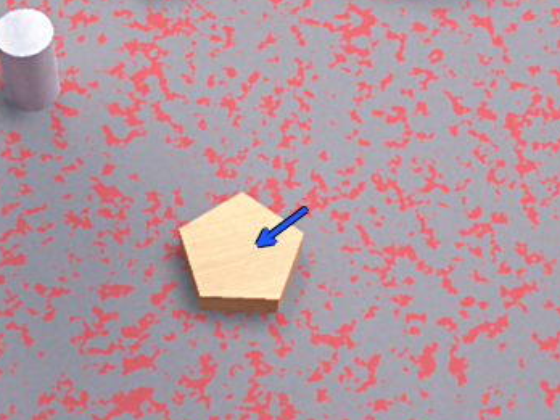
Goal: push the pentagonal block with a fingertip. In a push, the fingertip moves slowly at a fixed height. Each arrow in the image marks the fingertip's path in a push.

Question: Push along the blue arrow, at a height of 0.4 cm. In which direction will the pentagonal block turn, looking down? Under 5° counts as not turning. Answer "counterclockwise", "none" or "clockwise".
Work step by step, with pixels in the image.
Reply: The push goes from (304, 209) to (259, 243).
In the image, it goes mostly left.
The center of mass is at (240, 256).
The push's line passes through the center of mass.
Pushing left, through the center of mass, slides it with almost no turn.
Answer: none
